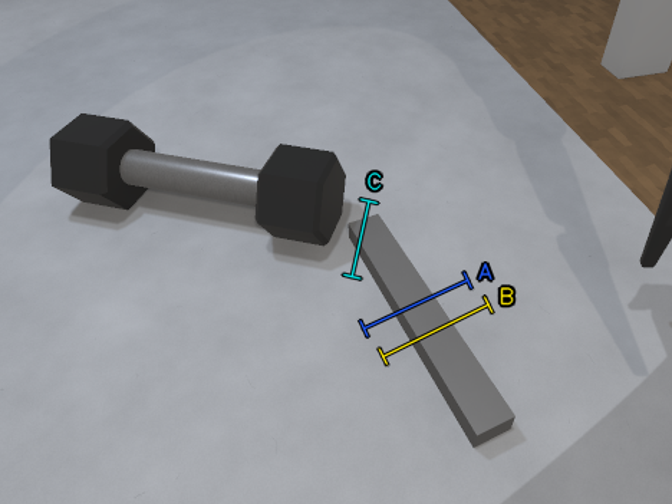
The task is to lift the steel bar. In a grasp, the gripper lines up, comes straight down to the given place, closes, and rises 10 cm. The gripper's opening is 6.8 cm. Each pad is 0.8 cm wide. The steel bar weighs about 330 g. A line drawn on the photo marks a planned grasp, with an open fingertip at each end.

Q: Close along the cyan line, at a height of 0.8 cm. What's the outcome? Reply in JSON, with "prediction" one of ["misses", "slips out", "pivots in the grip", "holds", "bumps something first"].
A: {"prediction": "slips out"}
